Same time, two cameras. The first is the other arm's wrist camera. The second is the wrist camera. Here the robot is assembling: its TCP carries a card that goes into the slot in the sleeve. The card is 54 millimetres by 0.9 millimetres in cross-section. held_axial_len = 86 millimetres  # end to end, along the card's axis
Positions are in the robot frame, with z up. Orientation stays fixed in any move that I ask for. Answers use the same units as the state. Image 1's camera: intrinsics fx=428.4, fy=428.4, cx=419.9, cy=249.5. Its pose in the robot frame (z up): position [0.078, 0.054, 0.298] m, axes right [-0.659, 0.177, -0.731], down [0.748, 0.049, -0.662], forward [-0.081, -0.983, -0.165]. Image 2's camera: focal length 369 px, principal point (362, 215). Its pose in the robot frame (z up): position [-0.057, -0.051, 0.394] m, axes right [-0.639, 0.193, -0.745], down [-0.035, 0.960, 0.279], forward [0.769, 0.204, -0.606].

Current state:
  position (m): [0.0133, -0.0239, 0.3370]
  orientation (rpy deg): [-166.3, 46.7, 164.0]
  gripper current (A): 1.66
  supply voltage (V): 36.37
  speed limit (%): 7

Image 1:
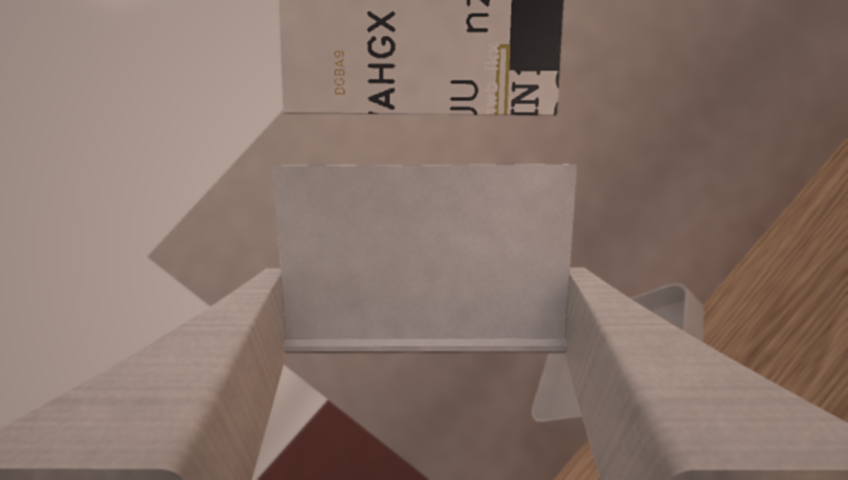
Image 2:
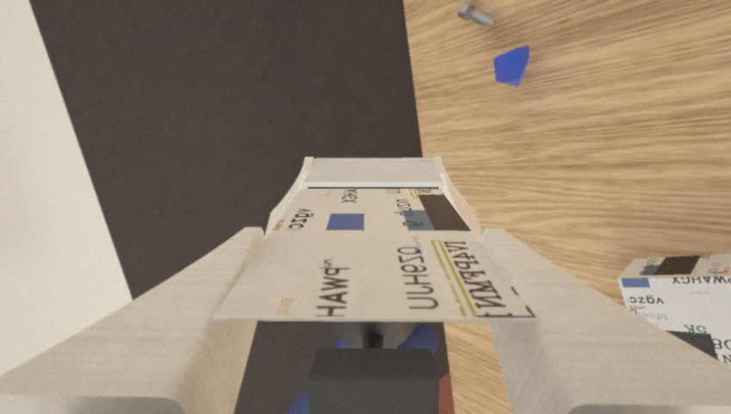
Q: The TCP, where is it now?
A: [0.0133, -0.0239, 0.3370]
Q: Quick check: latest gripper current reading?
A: 1.66 A
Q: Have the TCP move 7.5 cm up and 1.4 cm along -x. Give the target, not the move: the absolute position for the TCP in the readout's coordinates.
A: [-0.0007, -0.0239, 0.4120]
